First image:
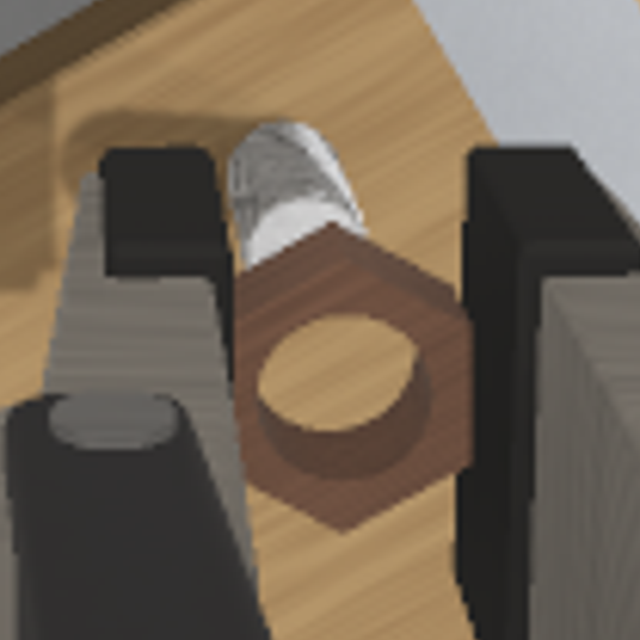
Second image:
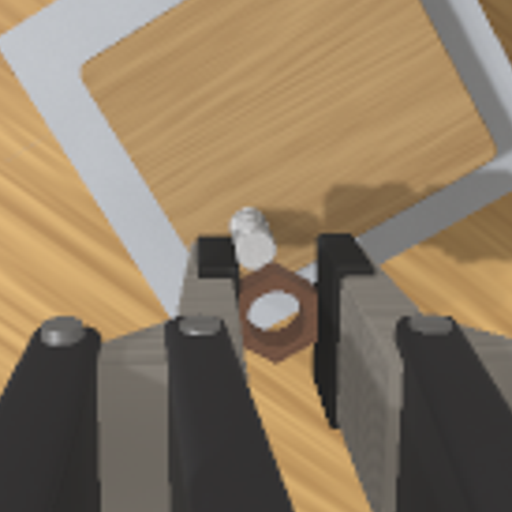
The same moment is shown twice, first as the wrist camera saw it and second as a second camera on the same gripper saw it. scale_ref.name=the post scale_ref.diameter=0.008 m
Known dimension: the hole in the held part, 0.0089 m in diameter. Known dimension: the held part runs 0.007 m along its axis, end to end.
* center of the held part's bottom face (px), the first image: [330, 351]
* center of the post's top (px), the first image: [306, 256]
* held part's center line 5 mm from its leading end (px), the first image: [340, 386]
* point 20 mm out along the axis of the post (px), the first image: [340, 373]
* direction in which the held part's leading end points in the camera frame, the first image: [0.00, -0.22, 0.97]
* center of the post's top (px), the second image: [255, 250]
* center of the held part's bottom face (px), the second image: [271, 303]
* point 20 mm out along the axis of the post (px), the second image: [265, 286]
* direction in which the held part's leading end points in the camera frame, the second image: [0.00, -0.22, 0.97]
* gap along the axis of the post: 22.2 mm
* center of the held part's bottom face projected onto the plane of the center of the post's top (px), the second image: [259, 261]
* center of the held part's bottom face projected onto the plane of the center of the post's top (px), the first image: [294, 223]

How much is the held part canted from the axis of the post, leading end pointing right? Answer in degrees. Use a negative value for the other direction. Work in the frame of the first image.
0

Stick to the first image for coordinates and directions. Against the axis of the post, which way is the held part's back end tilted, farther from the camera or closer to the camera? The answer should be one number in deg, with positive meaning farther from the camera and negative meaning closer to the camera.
0

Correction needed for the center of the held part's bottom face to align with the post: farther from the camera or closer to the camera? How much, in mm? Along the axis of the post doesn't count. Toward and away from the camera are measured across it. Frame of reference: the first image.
farther, 2.3 mm

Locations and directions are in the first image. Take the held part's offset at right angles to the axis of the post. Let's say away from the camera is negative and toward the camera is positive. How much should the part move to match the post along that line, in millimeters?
-2.3 mm

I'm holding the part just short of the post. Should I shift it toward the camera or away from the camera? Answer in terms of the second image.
I should shift it toward the camera.

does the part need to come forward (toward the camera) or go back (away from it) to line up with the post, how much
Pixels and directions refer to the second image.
forward, 2.3 mm
